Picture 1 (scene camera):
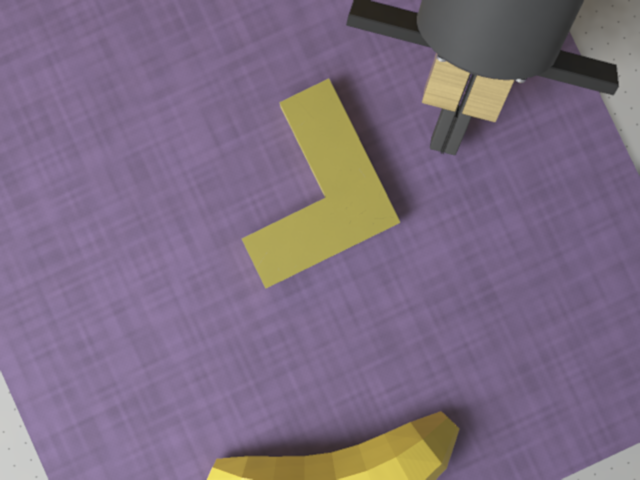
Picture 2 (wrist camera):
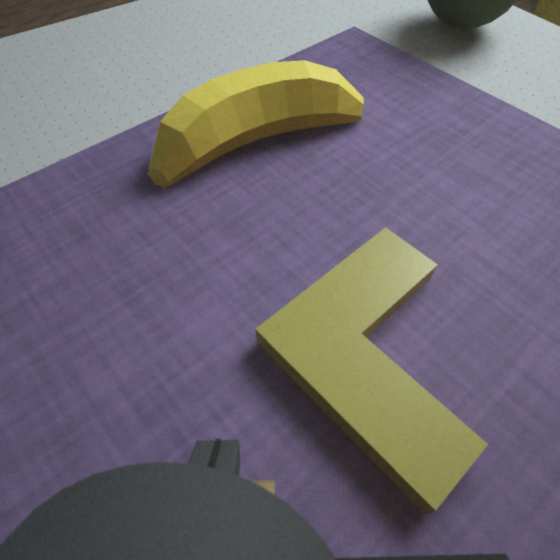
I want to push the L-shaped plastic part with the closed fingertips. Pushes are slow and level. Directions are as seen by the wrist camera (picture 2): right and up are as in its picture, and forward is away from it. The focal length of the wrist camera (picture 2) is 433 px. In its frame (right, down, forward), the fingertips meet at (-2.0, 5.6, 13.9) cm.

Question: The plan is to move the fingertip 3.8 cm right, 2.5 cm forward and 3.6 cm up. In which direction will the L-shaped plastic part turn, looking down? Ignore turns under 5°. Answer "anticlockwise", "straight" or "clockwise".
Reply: clockwise
